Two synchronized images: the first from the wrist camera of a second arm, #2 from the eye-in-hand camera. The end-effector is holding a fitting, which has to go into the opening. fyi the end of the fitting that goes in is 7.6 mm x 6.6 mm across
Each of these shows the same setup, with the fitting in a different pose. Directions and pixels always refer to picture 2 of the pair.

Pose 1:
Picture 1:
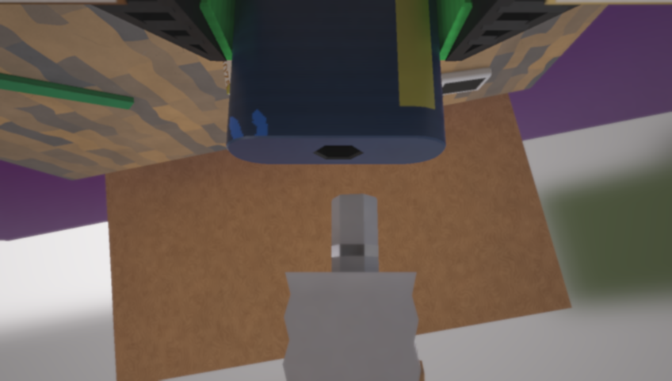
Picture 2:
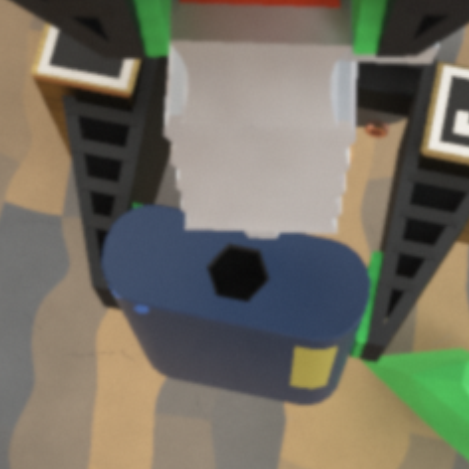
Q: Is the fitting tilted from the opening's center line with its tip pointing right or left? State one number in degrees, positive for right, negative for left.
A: 0

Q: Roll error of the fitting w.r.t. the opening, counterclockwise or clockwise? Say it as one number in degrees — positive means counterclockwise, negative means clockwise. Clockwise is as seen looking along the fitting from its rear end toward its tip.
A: 10

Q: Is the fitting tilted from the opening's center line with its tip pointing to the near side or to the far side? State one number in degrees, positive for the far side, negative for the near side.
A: 0

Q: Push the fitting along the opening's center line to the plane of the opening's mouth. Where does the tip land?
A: [263, 241]

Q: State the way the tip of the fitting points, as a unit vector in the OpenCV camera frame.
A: [0.00, 0.22, 0.98]

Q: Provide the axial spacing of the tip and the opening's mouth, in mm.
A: 9.7

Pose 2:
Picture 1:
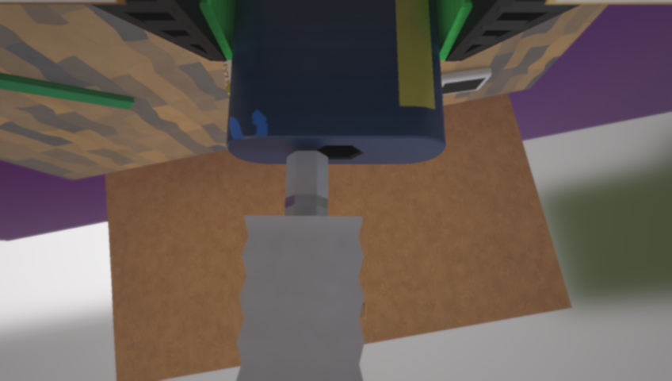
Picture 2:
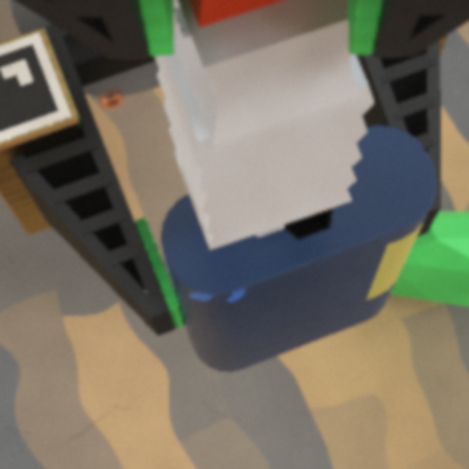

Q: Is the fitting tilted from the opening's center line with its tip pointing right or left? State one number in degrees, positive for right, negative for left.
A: 0

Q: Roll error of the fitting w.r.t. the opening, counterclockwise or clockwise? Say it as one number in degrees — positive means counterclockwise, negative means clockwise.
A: -2

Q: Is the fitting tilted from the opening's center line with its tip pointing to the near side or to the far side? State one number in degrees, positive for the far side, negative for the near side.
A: 0

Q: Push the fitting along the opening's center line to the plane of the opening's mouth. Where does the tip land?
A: [262, 215]

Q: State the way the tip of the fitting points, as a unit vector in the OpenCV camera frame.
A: [0.00, 0.21, 0.98]

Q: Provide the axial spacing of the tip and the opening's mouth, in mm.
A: 1.0
